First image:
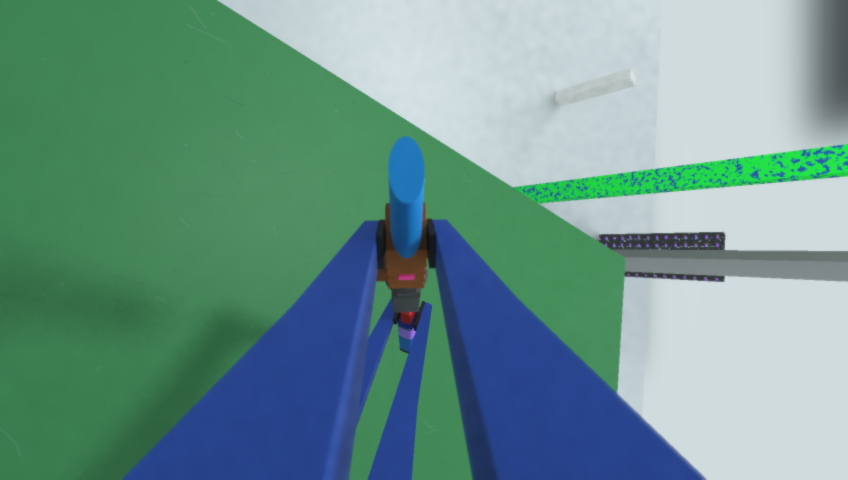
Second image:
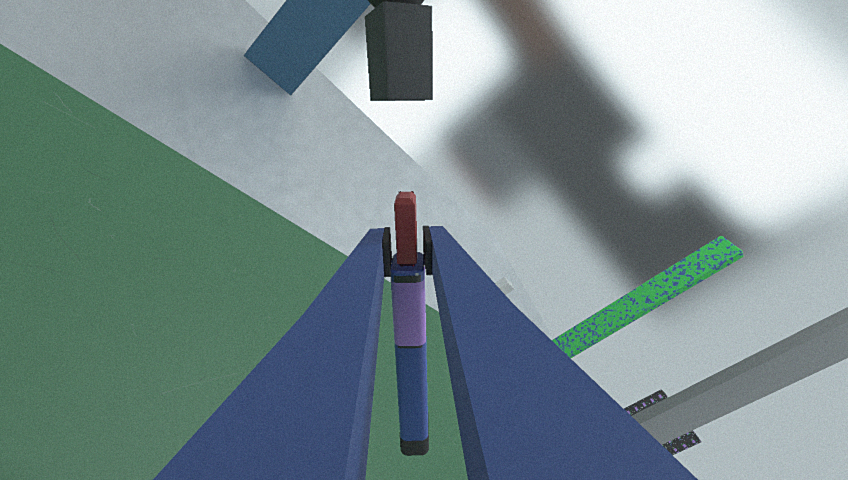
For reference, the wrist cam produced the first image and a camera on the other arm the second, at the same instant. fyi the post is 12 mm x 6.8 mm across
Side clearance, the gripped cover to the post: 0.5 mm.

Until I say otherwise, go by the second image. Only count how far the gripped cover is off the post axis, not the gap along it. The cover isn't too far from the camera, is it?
No, it isn't.
